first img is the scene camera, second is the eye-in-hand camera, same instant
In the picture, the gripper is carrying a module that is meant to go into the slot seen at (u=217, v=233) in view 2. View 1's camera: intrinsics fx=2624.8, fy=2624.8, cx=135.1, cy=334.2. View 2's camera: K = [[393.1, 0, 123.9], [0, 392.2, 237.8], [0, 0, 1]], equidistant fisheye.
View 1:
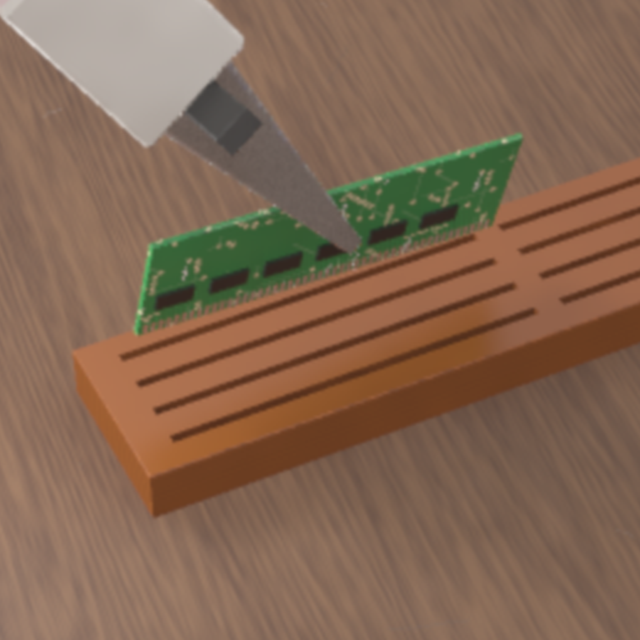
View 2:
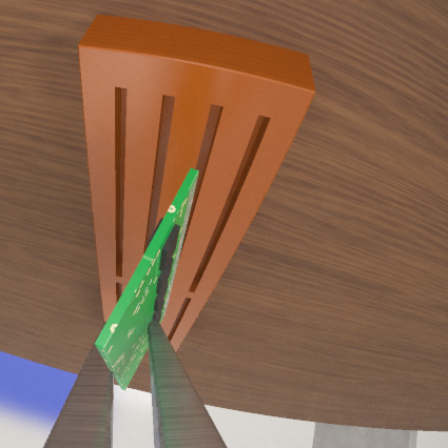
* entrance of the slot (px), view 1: [301, 296]
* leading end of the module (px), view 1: [317, 278]
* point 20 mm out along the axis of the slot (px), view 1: [299, 235]
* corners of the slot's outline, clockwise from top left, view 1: [124, 353], [468, 235], [473, 241], [128, 359]
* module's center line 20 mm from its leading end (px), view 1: [330, 227]
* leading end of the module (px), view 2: [173, 269]
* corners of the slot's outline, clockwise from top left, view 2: [256, 120], [268, 123], [194, 291], [188, 290]
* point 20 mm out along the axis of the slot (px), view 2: [208, 293]
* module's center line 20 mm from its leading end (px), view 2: [141, 330]
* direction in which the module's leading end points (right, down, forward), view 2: [0.46, -0.80, 0.37]
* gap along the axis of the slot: 1.54 cm
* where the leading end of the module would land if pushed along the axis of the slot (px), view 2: [182, 224]
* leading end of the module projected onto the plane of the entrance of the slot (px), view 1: [318, 324]
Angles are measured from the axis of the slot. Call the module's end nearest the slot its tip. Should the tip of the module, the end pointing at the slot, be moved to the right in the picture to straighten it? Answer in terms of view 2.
No
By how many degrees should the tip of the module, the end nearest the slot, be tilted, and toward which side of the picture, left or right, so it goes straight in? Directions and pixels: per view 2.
15° to the left
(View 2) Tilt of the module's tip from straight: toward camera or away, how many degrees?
Toward, 3°
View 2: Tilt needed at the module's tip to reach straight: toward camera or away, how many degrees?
Away, 3°
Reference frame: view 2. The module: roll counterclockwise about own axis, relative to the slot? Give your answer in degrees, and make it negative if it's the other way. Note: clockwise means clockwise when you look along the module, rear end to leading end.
1
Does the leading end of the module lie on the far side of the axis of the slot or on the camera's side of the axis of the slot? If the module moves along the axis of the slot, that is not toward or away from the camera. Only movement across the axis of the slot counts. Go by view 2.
camera's side
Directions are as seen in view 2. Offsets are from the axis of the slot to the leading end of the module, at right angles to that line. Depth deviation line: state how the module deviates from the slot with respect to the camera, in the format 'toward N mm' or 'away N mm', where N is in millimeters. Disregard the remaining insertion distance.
toward 2.0 mm
